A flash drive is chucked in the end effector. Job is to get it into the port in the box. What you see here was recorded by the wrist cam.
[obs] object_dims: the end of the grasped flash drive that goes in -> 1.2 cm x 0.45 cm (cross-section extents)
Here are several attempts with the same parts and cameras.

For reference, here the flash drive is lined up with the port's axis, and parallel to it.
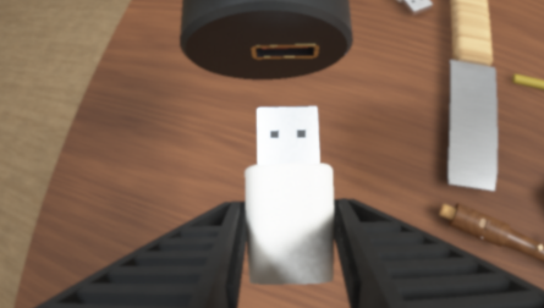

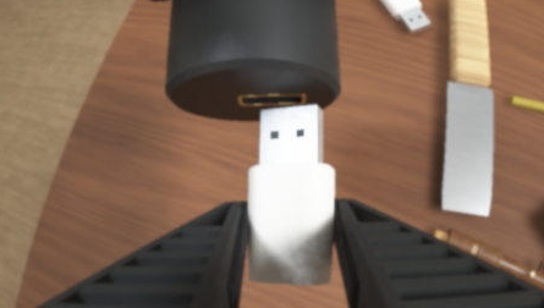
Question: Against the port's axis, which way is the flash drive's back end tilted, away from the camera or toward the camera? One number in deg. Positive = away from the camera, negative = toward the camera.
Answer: 0

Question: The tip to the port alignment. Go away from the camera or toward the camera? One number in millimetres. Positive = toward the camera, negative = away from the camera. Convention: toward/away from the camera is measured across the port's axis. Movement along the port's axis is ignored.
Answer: -1

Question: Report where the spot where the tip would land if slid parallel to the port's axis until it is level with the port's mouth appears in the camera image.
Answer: (291,97)

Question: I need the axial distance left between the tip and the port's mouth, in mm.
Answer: 3 mm

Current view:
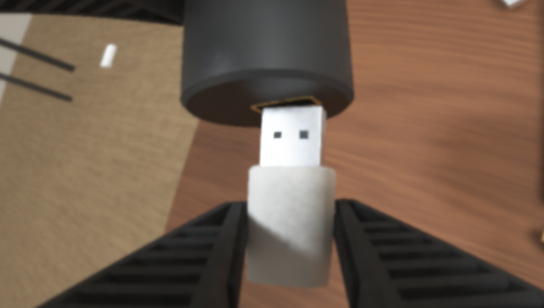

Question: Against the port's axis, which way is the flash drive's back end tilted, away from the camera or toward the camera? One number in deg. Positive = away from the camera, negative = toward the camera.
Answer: 3

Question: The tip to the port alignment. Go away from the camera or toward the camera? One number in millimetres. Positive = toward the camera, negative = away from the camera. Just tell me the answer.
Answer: -2

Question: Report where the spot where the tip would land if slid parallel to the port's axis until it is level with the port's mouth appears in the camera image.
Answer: (294,102)

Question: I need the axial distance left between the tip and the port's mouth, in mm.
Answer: 2 mm

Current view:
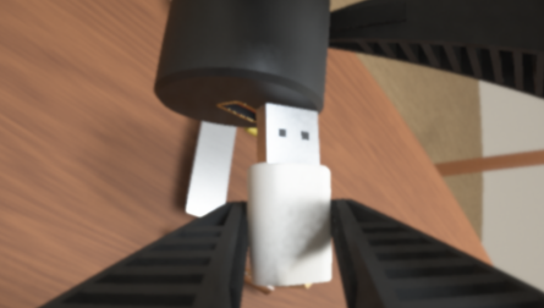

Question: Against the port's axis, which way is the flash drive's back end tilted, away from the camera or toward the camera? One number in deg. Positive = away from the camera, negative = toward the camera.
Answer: 0

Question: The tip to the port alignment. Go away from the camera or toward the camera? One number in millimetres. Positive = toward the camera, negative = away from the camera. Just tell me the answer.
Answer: -7

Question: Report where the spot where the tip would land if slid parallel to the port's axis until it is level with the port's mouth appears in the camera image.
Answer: (287,105)

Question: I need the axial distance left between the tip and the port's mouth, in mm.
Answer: 1 mm

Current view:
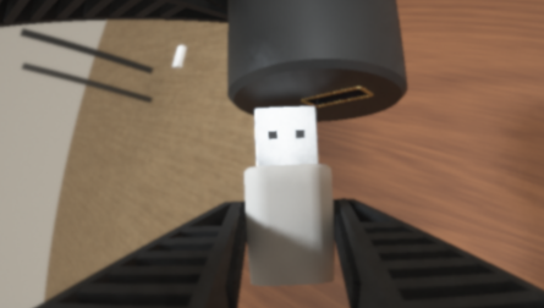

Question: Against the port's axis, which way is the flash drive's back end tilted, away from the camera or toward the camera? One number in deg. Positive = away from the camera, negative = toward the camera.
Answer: 1

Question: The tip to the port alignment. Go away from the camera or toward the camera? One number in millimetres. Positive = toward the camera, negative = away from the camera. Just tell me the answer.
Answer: 2

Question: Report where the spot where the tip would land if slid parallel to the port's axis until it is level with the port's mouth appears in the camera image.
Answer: (284,102)

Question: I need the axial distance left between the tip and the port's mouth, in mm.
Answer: 2 mm

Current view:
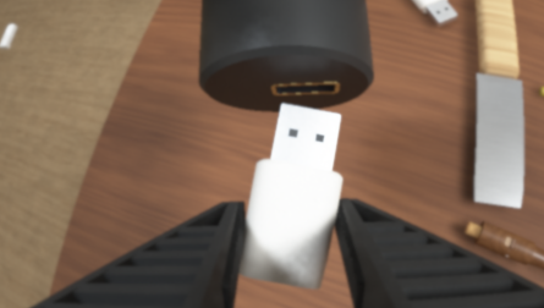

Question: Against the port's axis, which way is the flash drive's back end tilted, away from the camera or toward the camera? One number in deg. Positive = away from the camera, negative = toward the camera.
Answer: 0

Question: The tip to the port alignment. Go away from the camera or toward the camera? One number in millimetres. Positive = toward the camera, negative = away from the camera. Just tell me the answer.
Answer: -1

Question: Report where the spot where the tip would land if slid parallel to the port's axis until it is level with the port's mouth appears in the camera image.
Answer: (309,86)

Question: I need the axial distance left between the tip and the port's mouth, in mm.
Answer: 5 mm

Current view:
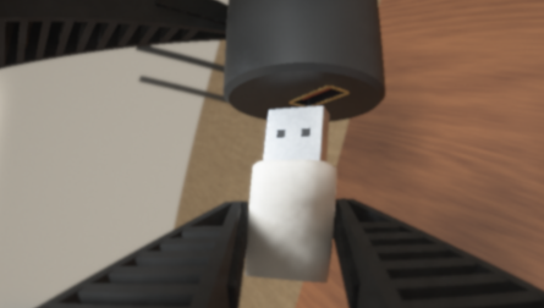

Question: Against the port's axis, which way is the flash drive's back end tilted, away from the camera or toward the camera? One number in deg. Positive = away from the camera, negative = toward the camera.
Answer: -4

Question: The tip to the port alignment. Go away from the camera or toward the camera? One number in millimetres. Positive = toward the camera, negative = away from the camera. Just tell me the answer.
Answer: -3

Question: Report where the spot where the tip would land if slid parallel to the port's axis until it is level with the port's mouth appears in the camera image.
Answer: (299,92)

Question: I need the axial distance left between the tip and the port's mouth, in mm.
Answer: 4 mm

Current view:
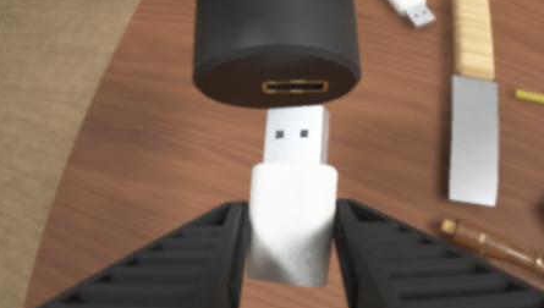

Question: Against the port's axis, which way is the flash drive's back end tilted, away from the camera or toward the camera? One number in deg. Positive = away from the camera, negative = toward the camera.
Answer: 0

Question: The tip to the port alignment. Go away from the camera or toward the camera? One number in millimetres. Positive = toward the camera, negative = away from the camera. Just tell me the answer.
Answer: -4

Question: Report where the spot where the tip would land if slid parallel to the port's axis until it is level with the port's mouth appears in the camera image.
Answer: (297,79)

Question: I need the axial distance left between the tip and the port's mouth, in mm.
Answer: 7 mm
